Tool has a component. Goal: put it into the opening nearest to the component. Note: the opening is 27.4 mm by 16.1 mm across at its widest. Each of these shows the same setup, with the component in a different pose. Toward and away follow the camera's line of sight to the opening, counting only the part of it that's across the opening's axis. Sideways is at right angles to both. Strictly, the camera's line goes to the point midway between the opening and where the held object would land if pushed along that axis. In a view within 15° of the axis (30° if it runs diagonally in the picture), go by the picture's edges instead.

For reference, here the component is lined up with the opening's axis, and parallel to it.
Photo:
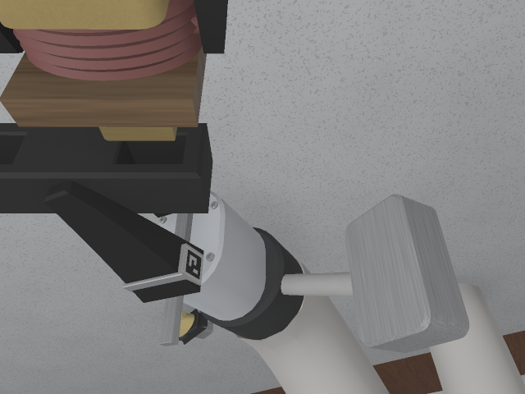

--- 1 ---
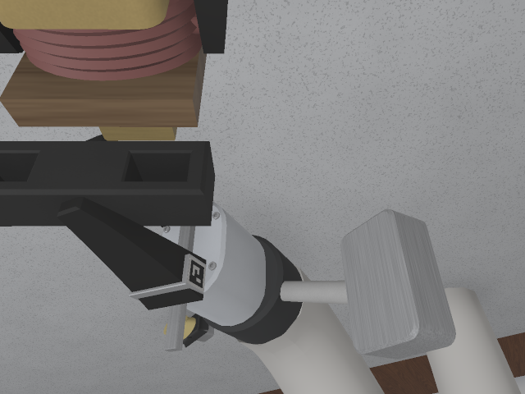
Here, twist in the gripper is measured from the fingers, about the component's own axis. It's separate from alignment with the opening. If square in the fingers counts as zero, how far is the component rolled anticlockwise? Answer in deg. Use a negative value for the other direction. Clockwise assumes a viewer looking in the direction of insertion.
0.0
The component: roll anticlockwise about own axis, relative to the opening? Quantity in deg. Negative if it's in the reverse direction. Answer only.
0.0
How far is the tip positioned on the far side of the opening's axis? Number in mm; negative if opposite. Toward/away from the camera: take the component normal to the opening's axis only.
0.0
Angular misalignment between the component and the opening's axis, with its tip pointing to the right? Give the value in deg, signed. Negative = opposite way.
0.0
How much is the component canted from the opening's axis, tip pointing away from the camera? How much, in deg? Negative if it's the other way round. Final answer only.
+0.1
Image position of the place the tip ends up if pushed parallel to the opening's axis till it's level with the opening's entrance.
(157, 165)
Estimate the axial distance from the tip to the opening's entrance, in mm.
24.2 mm

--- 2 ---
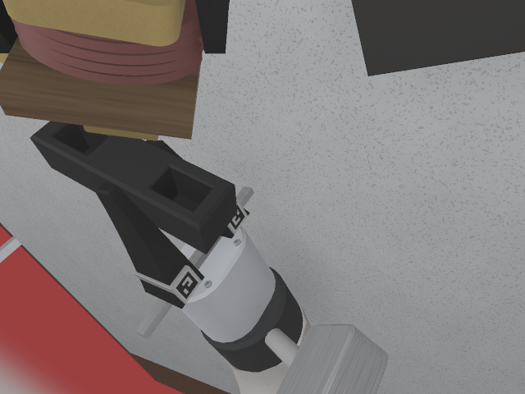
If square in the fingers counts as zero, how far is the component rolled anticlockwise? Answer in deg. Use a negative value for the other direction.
-0.3
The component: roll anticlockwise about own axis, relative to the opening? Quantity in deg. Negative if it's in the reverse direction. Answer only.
+30.4
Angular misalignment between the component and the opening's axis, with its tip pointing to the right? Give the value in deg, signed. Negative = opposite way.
-9.5
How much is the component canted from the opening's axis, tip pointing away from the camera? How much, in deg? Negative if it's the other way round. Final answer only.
+6.9
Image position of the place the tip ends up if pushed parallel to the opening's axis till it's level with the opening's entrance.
(154, 192)
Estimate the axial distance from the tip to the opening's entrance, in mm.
48.7 mm

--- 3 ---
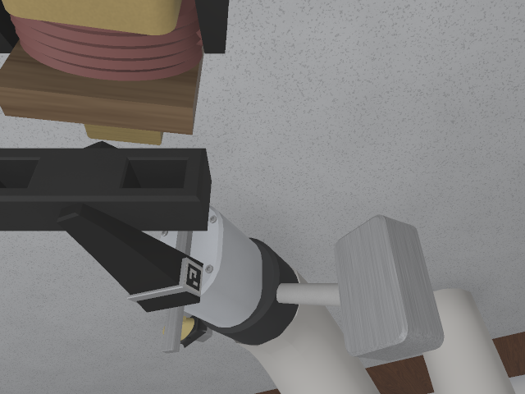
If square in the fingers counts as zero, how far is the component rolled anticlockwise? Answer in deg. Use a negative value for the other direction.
+0.1
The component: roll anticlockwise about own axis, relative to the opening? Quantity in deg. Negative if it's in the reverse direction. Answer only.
0.0
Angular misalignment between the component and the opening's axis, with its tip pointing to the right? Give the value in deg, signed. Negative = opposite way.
-8.4
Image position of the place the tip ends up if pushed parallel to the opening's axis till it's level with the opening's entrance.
(147, 174)
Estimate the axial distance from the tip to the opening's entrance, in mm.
29.8 mm
